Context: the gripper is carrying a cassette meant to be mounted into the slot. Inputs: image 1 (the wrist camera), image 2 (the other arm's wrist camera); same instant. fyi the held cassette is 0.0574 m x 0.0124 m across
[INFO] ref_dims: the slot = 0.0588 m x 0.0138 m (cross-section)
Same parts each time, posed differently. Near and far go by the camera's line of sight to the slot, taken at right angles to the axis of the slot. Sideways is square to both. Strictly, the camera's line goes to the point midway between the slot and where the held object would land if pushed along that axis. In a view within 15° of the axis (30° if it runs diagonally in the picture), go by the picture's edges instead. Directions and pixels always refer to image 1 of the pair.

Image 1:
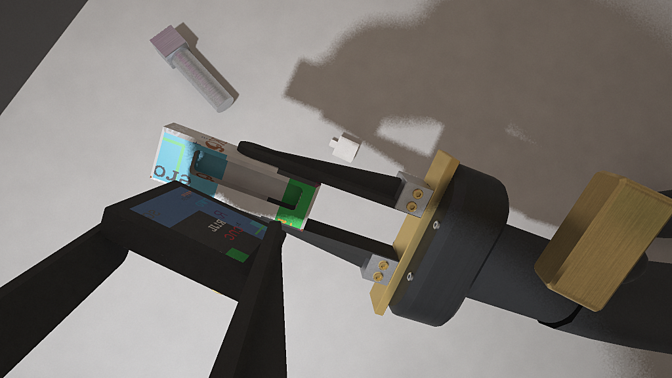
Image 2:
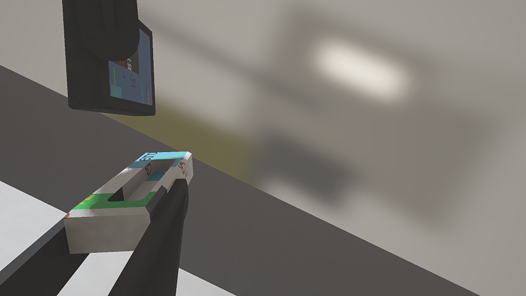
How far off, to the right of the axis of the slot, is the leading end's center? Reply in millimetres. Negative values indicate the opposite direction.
-4
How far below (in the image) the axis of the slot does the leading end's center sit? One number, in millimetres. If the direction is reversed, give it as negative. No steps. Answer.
8
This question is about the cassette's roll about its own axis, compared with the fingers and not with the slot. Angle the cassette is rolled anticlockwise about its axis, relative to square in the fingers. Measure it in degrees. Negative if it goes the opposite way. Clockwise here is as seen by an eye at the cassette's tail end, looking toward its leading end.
-22.3
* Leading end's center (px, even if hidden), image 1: (226, 216)
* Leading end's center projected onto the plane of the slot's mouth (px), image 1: (240, 195)
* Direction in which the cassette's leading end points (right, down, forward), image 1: [0.14, -0.23, 0.96]

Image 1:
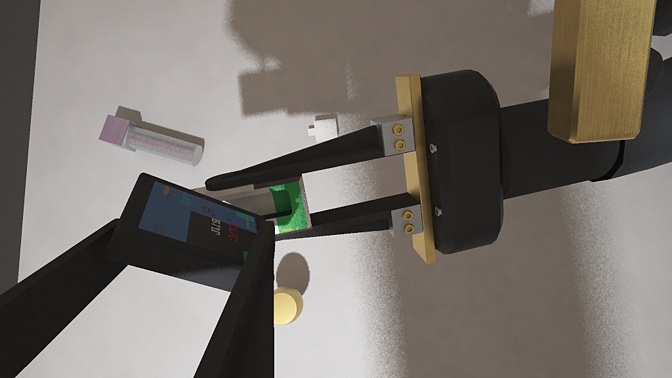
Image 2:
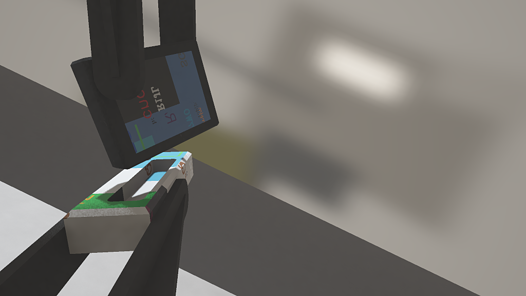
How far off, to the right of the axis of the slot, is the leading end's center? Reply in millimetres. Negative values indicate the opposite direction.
-13
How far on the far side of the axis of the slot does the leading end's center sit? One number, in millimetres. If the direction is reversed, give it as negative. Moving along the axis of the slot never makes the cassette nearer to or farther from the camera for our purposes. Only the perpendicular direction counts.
-3
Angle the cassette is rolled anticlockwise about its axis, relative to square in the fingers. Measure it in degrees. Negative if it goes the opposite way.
-30.2
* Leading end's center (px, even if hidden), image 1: (202, 206)
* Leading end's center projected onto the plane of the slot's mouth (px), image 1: (208, 197)
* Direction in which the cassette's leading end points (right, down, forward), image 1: [-0.24, -0.46, 0.85]

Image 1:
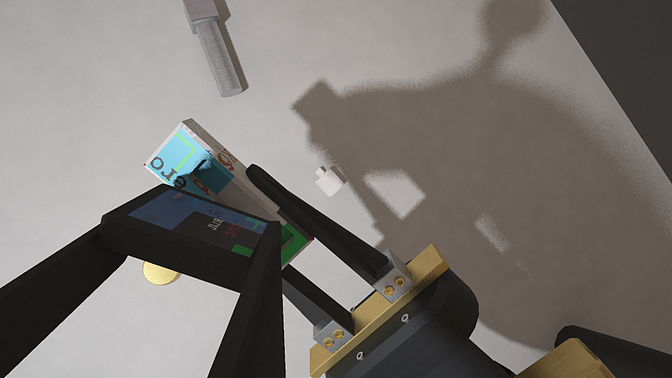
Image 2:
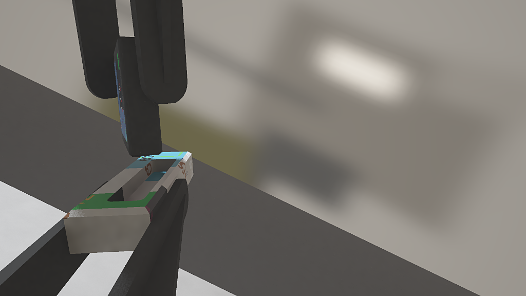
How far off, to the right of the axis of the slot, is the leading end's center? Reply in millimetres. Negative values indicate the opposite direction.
-8
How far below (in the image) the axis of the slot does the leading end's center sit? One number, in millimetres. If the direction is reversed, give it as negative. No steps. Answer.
-1
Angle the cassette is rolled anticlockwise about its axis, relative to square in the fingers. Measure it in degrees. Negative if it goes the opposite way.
-19.2
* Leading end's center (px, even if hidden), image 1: (219, 215)
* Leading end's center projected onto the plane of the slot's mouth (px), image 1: (226, 205)
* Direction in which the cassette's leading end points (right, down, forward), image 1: [0.02, -0.26, 0.97]

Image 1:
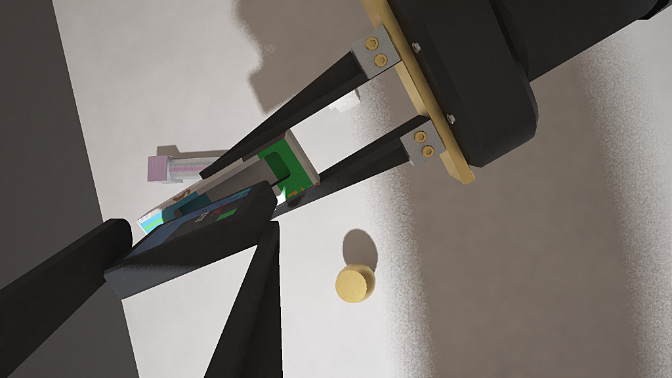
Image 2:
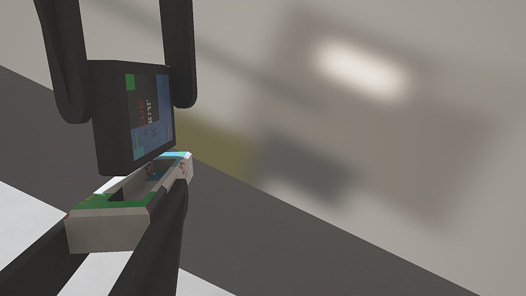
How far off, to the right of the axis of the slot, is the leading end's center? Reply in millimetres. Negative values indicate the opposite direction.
-6
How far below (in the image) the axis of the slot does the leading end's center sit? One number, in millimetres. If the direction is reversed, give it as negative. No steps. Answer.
8
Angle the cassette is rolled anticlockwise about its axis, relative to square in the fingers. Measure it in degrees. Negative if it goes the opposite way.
24.5
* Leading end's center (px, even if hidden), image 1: (217, 214)
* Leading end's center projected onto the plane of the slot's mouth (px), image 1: (220, 209)
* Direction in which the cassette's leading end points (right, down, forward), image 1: [-0.01, -0.28, 0.96]

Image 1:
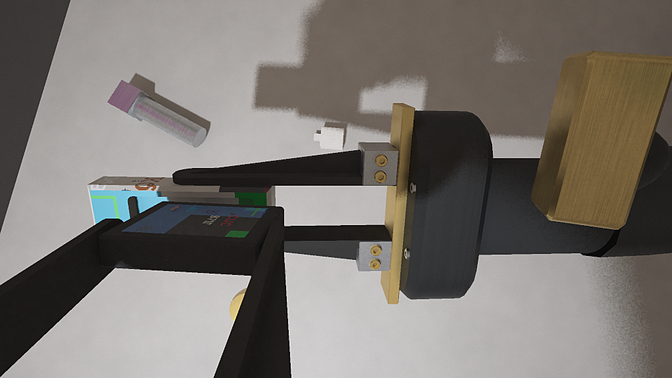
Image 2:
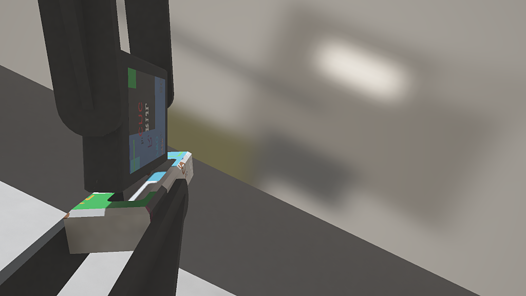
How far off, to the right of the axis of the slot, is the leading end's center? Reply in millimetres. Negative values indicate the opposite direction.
16
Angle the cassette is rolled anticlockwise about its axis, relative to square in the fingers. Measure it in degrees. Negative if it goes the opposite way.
-0.2
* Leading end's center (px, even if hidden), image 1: (222, 216)
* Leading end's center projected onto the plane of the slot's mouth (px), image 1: (226, 211)
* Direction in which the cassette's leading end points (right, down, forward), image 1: [0.07, -0.24, 0.97]

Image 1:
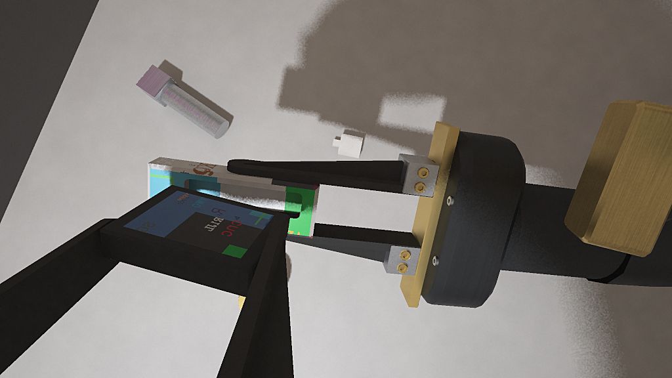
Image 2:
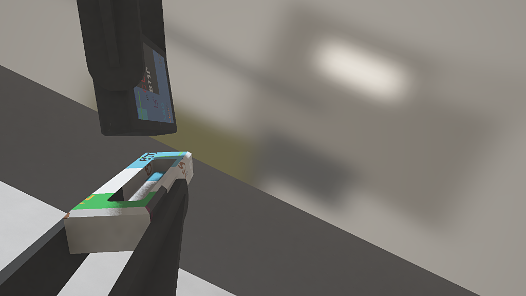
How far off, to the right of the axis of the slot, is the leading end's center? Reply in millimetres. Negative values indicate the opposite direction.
-2
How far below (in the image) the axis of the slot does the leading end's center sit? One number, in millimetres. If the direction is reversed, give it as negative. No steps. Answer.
-1
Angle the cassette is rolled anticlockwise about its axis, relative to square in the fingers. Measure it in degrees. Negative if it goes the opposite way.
-9.1
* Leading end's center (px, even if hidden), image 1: (229, 210)
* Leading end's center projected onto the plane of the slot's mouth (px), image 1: (238, 197)
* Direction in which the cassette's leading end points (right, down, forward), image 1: [0.18, -0.37, 0.91]
